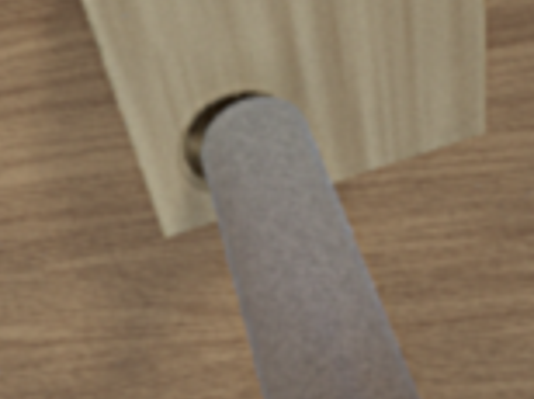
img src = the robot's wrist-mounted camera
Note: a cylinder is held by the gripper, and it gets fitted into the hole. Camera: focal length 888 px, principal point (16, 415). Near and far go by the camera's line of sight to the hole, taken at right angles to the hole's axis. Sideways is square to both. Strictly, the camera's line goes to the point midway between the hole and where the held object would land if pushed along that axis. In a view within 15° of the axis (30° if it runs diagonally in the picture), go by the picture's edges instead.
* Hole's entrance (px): (235, 145)
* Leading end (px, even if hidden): (253, 140)
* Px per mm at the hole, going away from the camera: 3.4
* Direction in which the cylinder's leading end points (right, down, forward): [-0.01, -0.76, 0.64]
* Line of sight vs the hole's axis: 35°
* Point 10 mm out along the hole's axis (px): (243, 169)
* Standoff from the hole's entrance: 6 mm
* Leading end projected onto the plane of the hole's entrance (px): (247, 126)
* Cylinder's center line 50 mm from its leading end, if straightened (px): (303, 279)
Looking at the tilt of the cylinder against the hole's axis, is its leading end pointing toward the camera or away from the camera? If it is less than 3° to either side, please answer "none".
none
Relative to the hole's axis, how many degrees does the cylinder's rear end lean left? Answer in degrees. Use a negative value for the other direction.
1
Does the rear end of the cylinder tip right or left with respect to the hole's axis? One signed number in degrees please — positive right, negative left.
-1
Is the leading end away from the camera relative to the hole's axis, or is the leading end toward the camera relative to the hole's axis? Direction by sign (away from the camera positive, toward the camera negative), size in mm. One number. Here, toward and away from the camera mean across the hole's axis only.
-4
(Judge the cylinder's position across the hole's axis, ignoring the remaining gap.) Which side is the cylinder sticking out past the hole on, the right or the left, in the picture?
right
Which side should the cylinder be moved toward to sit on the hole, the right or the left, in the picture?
left
